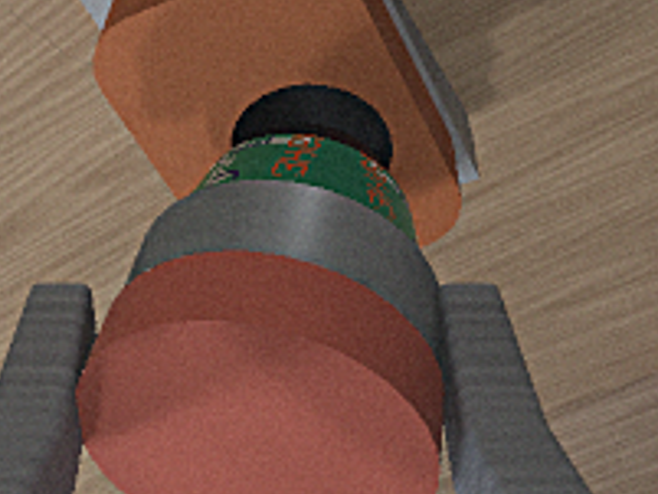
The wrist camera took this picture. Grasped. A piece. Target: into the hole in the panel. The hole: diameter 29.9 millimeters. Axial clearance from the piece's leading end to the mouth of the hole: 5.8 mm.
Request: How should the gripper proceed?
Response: Swing the piece's rear end 7 deg right, pivoting on its tip. Shift the piece 0.6 mm left and 3.0 mm closer to the camera. Then guide it straight in.
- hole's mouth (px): (311, 149)
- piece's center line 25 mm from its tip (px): (289, 286)
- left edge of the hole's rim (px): (230, 146)
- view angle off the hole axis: 39 deg
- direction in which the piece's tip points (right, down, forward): [0.19, -0.54, 0.82]
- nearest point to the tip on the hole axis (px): (310, 170)
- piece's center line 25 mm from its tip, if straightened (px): (309, 286)
